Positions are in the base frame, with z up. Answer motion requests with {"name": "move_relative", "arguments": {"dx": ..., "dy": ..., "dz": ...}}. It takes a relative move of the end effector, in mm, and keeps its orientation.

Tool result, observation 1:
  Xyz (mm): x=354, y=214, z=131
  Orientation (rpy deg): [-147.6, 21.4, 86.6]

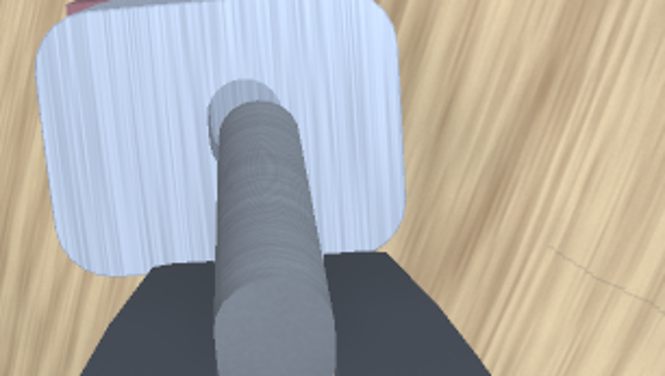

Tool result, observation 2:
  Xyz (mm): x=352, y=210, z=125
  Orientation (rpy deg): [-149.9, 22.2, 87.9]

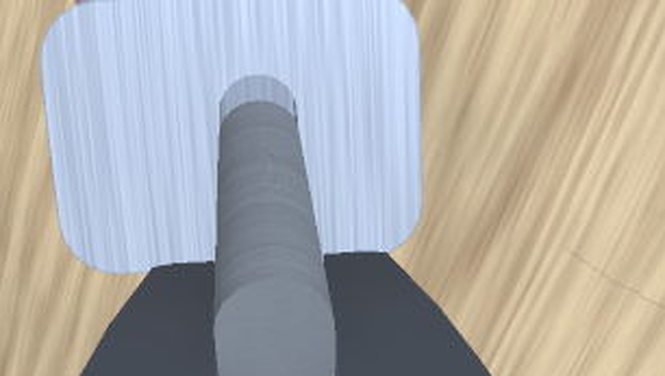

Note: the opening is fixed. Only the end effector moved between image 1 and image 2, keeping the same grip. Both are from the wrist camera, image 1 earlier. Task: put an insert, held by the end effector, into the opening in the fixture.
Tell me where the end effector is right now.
x=352, y=210, z=125
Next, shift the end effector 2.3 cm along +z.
{"name": "move_relative", "arguments": {"dx": 0, "dy": 0, "dz": 23}}
